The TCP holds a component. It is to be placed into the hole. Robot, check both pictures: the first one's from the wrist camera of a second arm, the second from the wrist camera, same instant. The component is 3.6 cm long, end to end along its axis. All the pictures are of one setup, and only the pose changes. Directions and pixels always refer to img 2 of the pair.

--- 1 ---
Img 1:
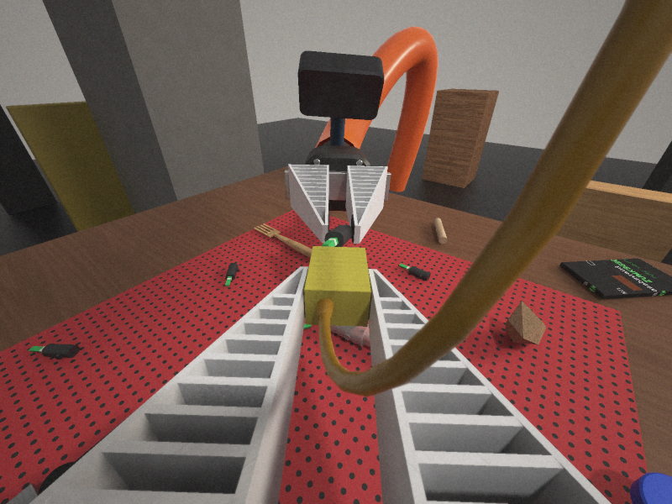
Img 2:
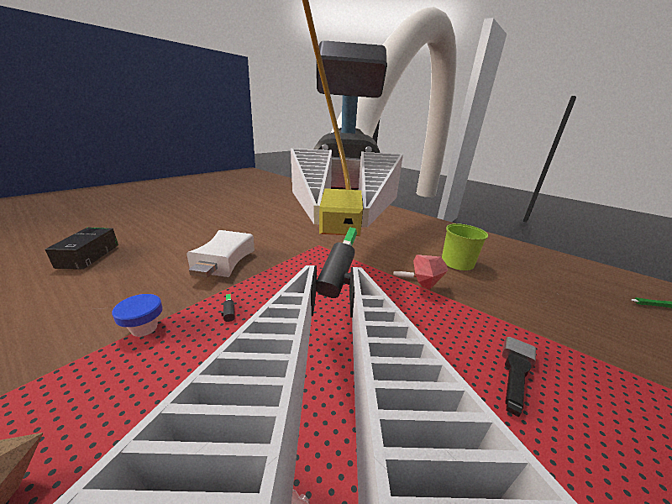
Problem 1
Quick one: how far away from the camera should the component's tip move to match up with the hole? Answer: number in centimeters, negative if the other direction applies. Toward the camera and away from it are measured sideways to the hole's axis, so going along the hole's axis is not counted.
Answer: -0.03
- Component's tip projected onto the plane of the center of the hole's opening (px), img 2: (352, 221)

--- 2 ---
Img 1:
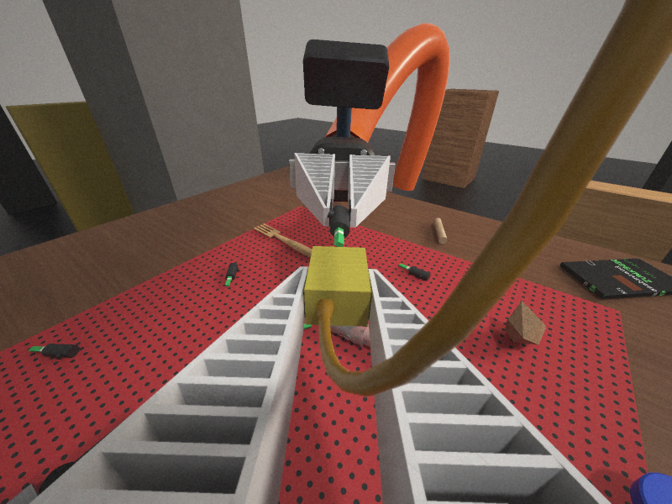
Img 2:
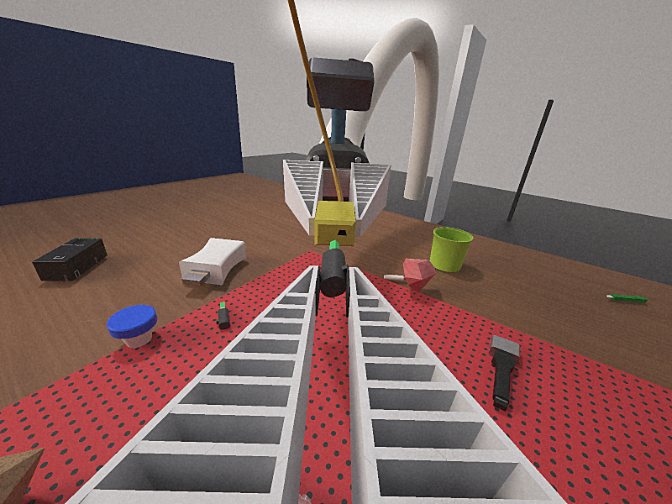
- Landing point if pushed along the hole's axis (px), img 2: (334, 232)
